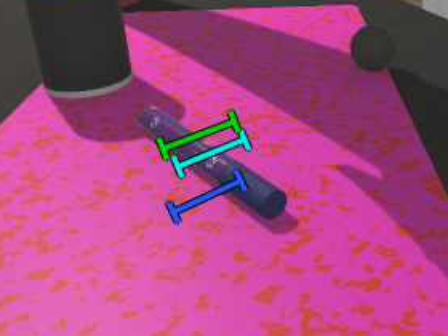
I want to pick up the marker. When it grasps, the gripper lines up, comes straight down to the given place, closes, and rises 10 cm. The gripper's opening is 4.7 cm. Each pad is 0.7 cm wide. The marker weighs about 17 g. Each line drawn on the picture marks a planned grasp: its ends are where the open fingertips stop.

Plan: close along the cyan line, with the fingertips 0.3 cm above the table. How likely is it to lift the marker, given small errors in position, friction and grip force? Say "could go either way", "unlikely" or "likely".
likely
